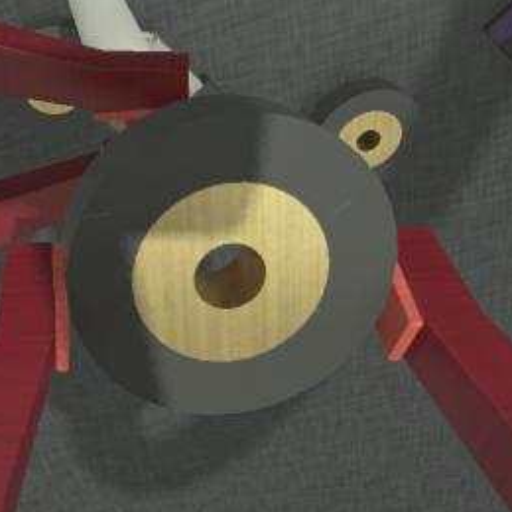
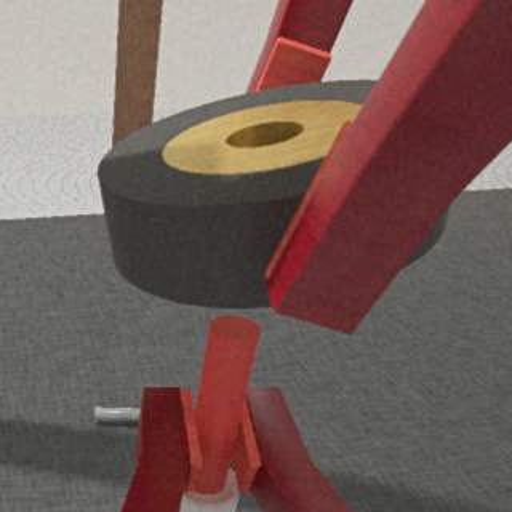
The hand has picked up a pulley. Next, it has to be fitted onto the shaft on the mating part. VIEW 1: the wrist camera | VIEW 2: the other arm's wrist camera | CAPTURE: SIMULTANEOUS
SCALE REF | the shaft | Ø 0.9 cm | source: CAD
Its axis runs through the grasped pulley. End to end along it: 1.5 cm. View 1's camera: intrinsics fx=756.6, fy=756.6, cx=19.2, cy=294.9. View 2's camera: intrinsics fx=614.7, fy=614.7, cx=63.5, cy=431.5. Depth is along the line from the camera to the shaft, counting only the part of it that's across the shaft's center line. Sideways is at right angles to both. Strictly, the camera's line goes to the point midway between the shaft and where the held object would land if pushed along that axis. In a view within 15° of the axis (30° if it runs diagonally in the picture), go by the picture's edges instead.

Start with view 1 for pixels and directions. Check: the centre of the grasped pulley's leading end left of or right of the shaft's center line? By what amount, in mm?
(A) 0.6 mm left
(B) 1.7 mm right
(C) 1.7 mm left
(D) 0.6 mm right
B
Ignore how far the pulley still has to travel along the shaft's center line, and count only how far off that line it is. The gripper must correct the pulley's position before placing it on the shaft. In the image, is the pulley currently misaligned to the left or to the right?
To the right
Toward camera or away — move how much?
3.6 mm toward the camera.
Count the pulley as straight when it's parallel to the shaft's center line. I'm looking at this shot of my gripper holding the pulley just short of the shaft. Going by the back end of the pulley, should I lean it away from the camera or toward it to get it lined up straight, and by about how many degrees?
Away from the camera, 13°
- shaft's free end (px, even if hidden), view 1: (172, 184)
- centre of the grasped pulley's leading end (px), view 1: (208, 242)
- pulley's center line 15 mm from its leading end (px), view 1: (229, 276)
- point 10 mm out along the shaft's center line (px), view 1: (184, 211)
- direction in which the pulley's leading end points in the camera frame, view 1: [0.01, -0.42, 0.91]
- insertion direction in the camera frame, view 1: [-0.05, -0.61, 0.79]
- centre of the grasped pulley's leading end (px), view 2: (266, 230)
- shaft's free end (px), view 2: (234, 327)
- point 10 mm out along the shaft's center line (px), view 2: (245, 274)
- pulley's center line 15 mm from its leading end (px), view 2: (264, 136)
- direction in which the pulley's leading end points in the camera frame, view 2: [0.23, 0.75, 0.62]
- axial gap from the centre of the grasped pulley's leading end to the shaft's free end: 16.5 mm
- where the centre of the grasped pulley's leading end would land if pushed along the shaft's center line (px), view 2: (247, 319)
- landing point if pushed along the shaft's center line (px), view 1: (187, 194)
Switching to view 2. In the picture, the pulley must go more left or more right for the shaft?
More left
